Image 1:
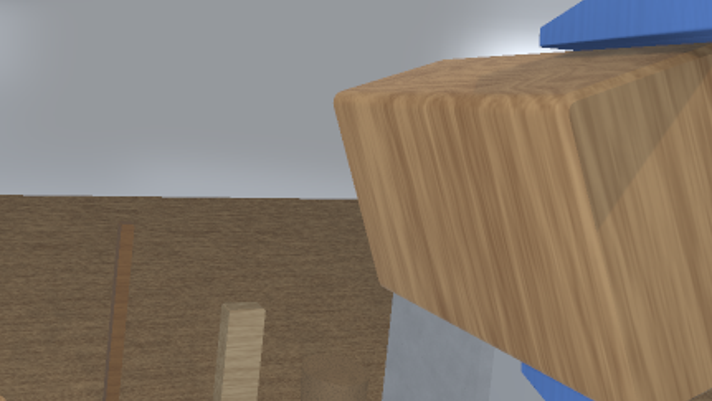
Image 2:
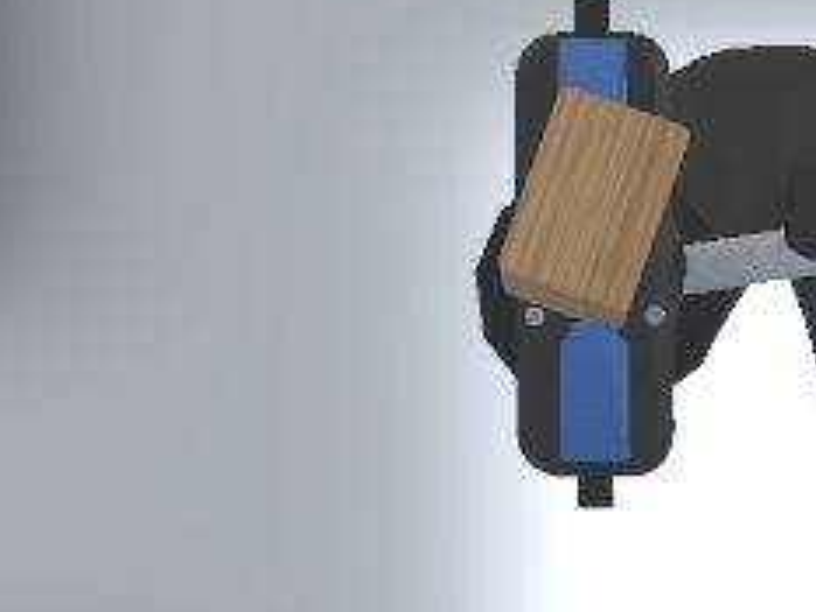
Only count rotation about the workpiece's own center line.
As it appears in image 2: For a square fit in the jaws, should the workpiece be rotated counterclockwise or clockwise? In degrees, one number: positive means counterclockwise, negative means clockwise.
20.0

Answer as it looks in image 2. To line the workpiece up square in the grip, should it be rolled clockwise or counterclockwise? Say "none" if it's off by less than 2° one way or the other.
Counterclockwise

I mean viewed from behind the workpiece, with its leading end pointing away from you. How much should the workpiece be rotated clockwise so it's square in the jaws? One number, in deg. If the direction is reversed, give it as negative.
20.0

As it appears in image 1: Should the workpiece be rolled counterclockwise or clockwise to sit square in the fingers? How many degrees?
20.0° clockwise

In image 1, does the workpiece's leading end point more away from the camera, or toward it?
Away
